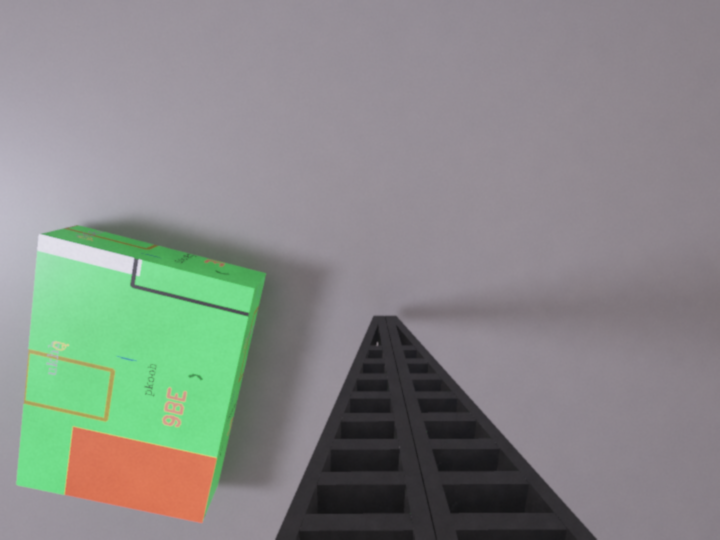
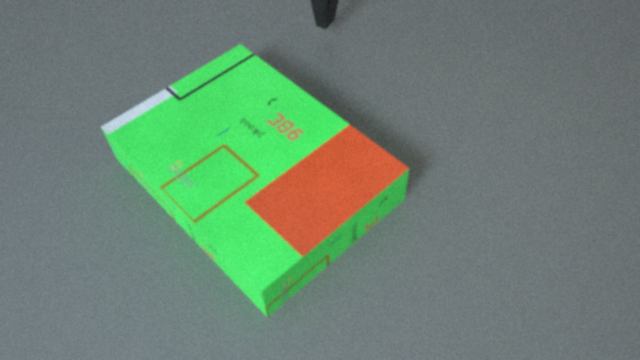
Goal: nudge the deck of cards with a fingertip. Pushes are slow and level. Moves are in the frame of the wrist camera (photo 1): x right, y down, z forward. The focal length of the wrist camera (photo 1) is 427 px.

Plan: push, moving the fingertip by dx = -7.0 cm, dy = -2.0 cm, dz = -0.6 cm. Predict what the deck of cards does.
It slides, and turns counterclockwise by about 35° (seen from above).

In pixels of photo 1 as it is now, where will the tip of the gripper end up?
(146, 255)

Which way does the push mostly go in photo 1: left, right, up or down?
left

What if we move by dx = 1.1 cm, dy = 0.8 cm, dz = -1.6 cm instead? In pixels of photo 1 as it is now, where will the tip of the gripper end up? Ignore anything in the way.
(430, 360)
